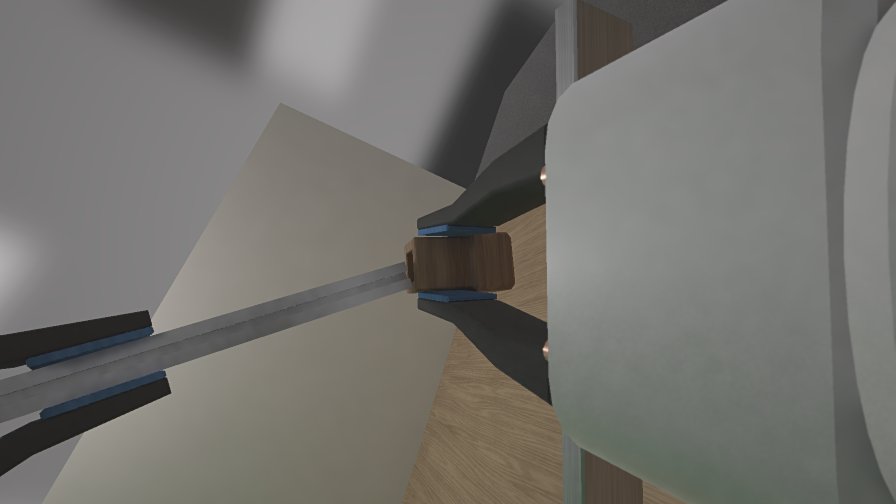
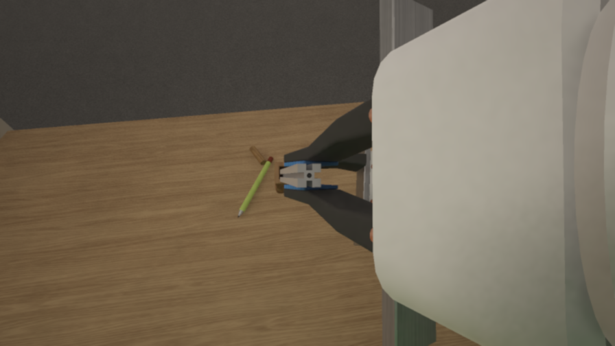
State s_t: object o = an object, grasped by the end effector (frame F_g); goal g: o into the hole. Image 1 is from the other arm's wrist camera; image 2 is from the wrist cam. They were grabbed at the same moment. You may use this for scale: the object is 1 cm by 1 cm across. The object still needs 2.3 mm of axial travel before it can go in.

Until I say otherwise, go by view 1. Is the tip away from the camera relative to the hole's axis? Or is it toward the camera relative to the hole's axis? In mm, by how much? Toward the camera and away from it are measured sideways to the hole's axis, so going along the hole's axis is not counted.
Toward, 0.4 mm
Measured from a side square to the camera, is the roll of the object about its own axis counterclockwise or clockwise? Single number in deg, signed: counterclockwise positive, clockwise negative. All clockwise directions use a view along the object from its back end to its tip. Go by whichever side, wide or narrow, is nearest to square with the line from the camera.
1.3
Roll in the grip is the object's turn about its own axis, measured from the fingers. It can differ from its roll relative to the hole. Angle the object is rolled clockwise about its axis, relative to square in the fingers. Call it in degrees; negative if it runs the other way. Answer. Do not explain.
0.0
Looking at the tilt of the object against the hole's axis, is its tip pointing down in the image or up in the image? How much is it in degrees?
Up, 13.9°
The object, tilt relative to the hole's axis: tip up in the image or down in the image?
Up
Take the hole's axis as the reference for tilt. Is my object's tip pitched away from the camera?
Yes.
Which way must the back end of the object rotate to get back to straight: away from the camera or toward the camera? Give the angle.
Away from the camera, 8.8°
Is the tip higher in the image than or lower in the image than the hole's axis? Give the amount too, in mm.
Lower, 3.5 mm
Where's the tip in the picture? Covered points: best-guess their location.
x=404, y=276
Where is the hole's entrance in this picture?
x=409, y=266
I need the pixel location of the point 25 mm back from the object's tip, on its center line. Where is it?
x=339, y=296
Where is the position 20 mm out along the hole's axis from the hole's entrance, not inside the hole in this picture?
x=356, y=268
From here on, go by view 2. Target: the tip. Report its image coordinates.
x=285, y=175
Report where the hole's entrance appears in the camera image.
x=285, y=172
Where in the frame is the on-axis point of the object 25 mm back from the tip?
x=288, y=175
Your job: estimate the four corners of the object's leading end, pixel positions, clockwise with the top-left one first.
x=279, y=169, x=291, y=169, x=291, y=181, x=280, y=181
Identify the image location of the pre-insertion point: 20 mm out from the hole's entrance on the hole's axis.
x=284, y=165
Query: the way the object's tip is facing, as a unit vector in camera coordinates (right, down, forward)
[-0.17, 0.01, 0.99]
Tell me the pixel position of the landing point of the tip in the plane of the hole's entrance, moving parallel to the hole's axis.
x=285, y=176
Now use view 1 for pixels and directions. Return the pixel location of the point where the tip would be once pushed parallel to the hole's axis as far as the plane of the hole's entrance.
x=410, y=275
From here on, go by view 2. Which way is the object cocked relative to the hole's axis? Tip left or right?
Left
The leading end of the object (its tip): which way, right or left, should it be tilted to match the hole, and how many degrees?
Right, 4.9°
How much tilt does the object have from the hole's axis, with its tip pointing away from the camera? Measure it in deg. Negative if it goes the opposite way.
15.7
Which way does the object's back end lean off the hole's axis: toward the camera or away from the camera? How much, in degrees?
Toward, 15.7°
